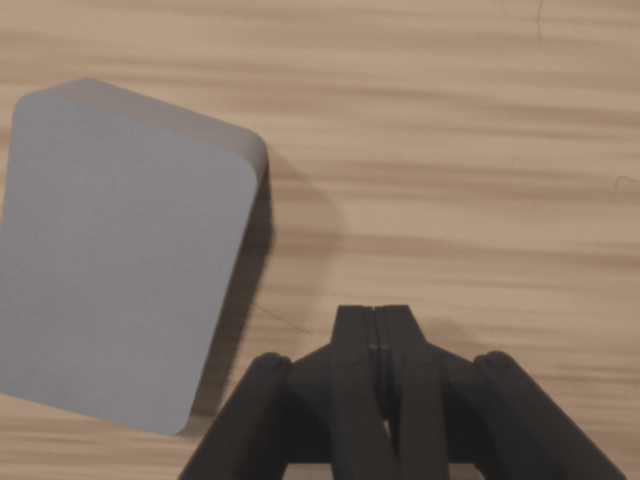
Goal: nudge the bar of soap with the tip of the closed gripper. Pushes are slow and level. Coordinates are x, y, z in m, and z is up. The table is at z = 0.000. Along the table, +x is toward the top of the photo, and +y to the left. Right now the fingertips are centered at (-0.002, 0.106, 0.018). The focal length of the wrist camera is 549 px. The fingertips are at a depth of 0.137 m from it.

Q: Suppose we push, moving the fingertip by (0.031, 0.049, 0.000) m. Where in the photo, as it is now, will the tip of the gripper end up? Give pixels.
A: (163, 222)

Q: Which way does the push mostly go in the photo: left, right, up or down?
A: left

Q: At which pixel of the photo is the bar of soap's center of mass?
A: (127, 264)

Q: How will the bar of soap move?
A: It slides, and turns counterclockwise by about 30° (seen from above).
